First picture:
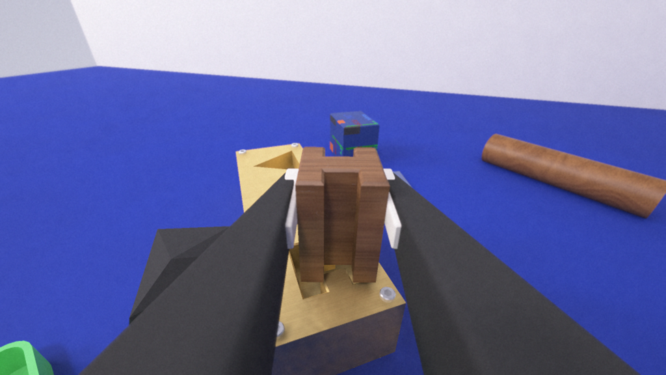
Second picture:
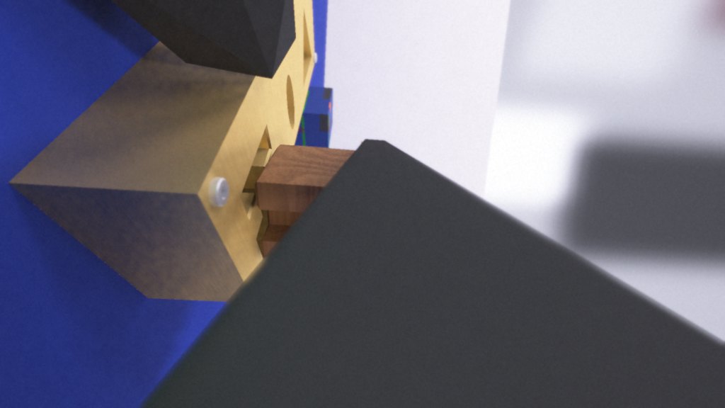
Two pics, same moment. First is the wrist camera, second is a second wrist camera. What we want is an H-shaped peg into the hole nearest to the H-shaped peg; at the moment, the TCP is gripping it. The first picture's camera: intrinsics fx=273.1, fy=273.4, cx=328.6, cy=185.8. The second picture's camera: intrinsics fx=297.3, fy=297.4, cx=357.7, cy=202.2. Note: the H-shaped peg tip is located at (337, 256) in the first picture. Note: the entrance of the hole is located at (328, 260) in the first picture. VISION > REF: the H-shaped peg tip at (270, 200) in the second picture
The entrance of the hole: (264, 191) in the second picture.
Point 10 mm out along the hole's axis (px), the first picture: (328, 244)
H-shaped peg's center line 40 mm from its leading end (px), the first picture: (340, 184)
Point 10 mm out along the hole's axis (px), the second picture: (292, 193)
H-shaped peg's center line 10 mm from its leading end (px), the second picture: (297, 202)
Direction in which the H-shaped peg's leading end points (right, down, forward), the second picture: [-1.00, -0.07, -0.05]
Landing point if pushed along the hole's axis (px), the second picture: (266, 200)
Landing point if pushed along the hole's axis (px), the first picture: (337, 258)
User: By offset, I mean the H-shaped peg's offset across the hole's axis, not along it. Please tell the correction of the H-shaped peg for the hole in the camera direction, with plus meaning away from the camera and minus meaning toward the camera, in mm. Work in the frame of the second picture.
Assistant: -3.1 mm
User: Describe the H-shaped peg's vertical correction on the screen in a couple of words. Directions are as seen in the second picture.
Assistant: Move it up
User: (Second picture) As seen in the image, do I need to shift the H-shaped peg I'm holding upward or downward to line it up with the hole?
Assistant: upward
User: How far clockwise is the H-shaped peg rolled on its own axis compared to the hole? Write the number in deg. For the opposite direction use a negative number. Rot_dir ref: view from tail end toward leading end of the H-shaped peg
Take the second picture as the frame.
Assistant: +19
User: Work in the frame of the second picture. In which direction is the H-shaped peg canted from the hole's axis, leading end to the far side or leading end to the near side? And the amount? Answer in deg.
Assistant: Near side, 1 deg
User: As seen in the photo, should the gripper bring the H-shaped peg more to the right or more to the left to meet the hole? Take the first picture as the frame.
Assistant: It should bring it more to the left.
